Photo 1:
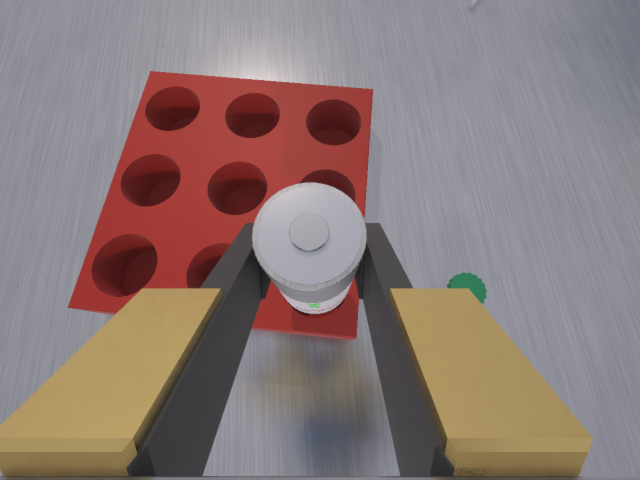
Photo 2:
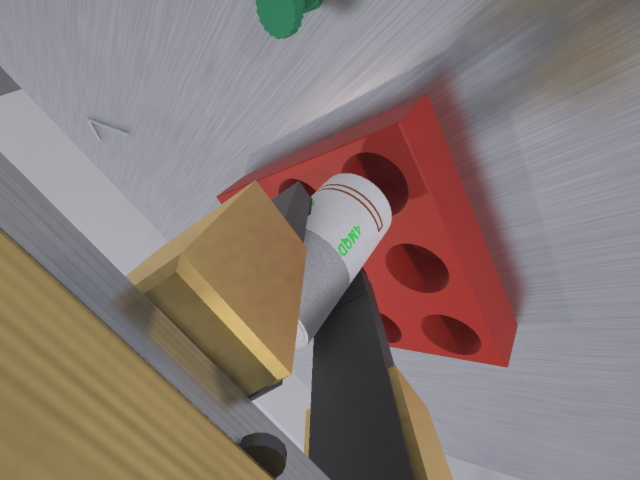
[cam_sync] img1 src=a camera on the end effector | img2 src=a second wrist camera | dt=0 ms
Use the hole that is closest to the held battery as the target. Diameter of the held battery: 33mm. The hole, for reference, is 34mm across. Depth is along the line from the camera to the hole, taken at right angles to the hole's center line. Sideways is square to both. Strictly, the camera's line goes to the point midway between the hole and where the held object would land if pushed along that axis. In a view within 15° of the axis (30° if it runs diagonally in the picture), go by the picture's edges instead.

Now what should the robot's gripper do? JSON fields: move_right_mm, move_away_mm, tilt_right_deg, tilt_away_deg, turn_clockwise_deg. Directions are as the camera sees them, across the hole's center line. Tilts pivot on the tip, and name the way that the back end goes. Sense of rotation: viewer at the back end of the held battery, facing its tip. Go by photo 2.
{"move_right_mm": -0.1, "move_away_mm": 0.4, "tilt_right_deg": 0, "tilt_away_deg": 0, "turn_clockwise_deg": 0}
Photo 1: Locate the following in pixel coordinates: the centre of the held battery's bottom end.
(315, 277)
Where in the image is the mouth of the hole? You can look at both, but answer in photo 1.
(315, 283)
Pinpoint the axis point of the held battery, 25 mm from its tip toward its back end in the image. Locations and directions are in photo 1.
(313, 264)
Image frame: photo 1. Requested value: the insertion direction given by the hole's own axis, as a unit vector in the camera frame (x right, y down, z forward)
[0.00, 0.32, 0.95]
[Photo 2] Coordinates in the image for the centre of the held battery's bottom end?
(355, 207)
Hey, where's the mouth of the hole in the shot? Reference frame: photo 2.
(373, 186)
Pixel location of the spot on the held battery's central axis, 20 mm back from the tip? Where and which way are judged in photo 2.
(331, 235)
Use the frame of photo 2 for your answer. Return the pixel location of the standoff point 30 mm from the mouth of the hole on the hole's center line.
(340, 225)
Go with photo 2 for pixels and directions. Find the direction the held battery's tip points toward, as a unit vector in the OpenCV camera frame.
[0.53, -0.61, 0.58]
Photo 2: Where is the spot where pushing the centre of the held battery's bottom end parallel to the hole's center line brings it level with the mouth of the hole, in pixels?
(373, 186)
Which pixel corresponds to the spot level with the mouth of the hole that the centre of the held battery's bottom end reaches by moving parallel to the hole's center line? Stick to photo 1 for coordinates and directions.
(315, 284)
